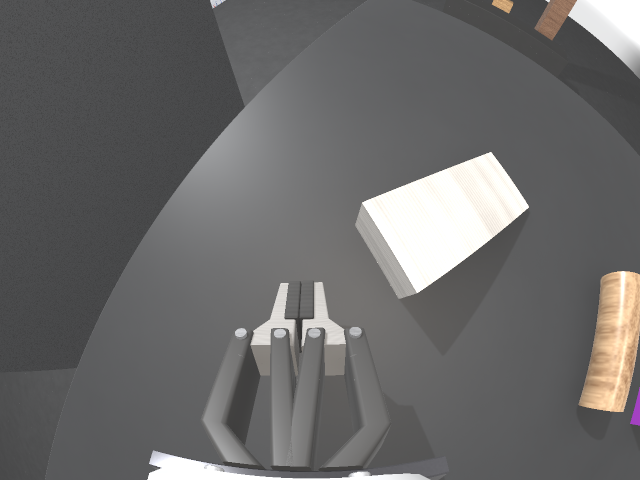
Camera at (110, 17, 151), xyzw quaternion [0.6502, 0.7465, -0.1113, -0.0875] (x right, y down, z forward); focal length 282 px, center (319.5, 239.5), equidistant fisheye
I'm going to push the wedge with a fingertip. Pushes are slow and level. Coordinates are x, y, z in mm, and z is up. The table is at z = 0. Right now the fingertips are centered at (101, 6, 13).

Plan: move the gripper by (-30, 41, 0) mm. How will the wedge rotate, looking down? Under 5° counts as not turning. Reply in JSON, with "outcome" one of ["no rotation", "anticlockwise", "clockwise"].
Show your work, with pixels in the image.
The push goes from (302, 299) to (391, 251).
In the image, it goes mostly right.
The center of mass is at (442, 220).
The push's line passes through the center of mass.
Pushing right, through the center of mass, slides it with almost no turn.
Answer: {"outcome": "no rotation"}
